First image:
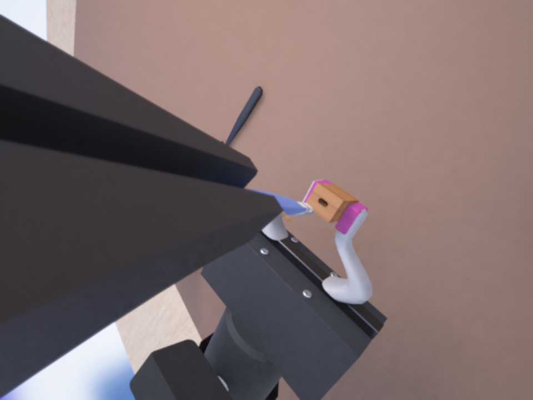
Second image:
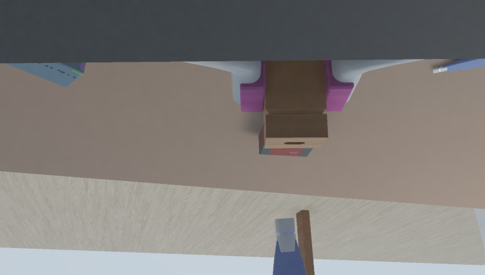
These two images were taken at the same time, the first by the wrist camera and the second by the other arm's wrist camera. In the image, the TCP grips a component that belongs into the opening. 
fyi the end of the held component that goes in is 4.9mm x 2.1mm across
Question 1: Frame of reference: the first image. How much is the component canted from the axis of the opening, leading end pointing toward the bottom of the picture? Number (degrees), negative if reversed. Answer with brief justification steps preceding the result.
Leading end at [308, 207]
10 mm back along its center line: [295, 206]
If it were straight, that would be at [296, 208]
The difference has a component of 2.1 px toward the top of the picture
At about 2.6 px/mm, that's 2.1 / 2.6 = 0.8 mm
Its rear end leans asin(0.8 / 10) = 5° that way, so its leading end points toward the bottom of the picture
So: +5
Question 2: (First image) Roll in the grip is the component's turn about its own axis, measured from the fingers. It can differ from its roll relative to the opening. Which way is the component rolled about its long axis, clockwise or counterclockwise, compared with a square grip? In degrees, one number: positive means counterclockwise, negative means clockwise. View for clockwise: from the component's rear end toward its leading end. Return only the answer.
+17
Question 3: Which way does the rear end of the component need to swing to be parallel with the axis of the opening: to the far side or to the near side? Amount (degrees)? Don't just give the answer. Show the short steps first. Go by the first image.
If it were straight, the component would be seen about 28° from end-on
It's seen about 29° from end-on
Its rear end leans 29 - 28 = 1° to the far side, so its leading end points to the near side
So: 1° to the near side
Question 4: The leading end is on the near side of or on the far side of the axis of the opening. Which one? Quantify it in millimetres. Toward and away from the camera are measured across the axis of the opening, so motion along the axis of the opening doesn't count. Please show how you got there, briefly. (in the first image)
The first image: leading end at [308, 207], opening at [323, 202]
The second image: leading end at [284, 218], opening at [294, 143]
Let g be the gap along the axis, d the offset away from the first image's camera, and s the offset downward in the first image
s ≈ 2.0 mm
In the first image it looks 5.9 mm out along the axis: 0.42 g + 0.91 d - 0.02 s = 5.9
In the second image it looks 19.0 mm out along the axis: 0.98 g - 0.11 d - 0.19 s = 19.0
Solving: g = 19.5 mm, d = -2.5 mm
So: 2.5 mm to the near side
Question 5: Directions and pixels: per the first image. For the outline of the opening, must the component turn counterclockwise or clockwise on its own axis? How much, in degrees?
1° counterclockwise
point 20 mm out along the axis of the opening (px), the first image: [302, 203]
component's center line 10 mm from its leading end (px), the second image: [287, 259]
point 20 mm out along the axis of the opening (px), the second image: [297, 220]
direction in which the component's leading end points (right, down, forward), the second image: [-0.07, -0.98, 0.18]
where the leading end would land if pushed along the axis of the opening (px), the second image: [282, 143]
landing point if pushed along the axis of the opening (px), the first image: [328, 206]
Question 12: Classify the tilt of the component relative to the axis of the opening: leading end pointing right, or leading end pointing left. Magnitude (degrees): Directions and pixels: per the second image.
4° left
